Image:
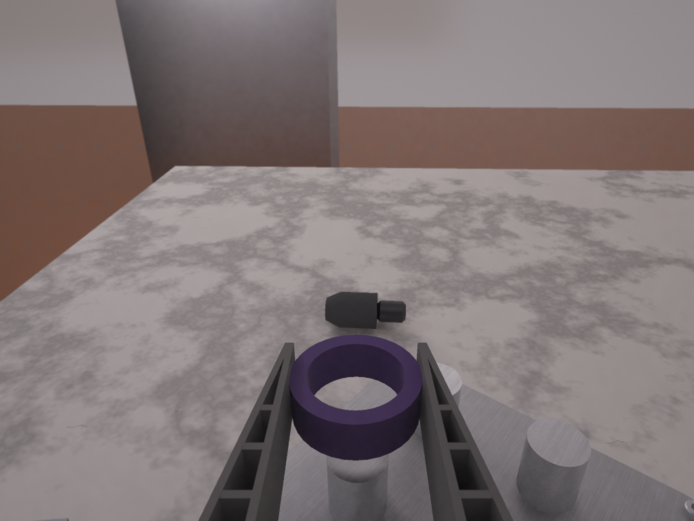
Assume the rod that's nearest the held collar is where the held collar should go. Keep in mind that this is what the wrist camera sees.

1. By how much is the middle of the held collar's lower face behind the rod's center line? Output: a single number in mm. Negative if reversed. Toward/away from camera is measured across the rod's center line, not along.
+12.4
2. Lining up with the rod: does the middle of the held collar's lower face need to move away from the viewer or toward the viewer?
toward
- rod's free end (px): (357, 455)
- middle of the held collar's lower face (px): (356, 408)
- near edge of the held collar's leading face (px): (355, 461)
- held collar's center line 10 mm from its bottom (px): (355, 383)
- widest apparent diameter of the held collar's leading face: 127 px
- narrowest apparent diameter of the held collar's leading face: 94 px
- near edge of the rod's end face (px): (357, 482)
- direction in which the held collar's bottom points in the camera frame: [0.01, 0.89, 0.46]
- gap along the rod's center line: 5.8 mm
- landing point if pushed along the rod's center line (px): (356, 422)
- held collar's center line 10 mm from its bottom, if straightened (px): (355, 383)
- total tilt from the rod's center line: 0.3°
